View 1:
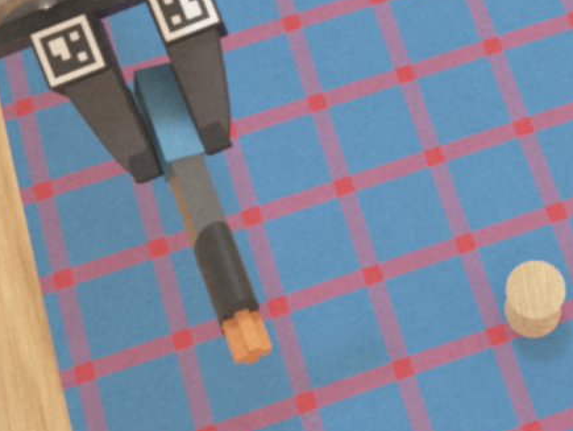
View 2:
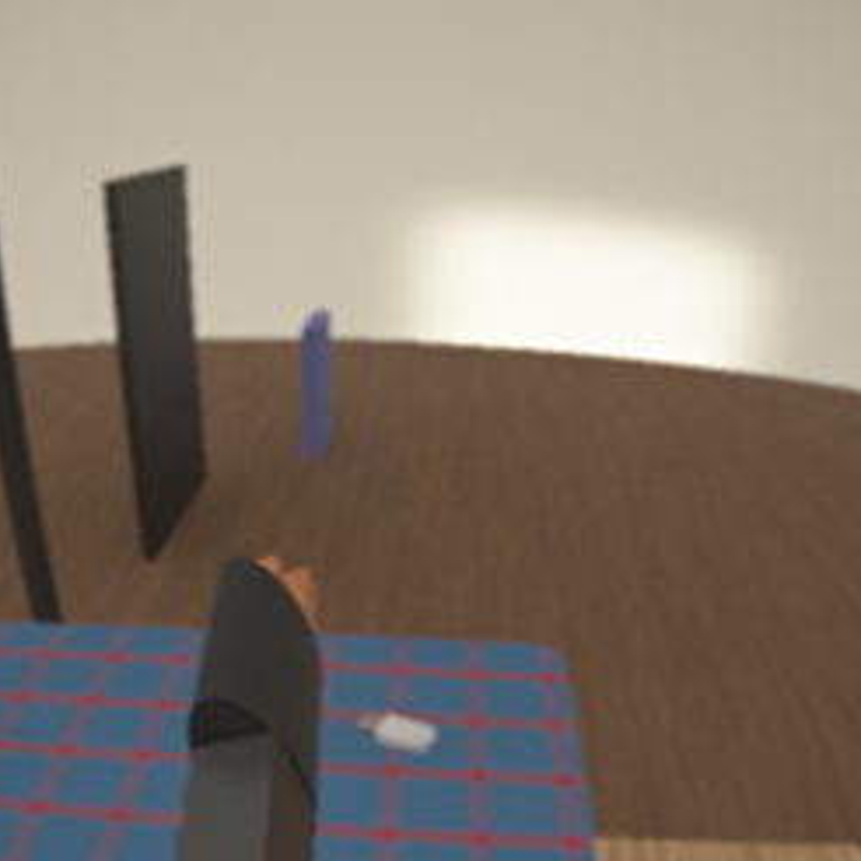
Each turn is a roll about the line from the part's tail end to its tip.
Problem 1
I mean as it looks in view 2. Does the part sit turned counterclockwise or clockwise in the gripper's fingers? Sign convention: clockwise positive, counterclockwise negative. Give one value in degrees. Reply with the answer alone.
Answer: -16.3
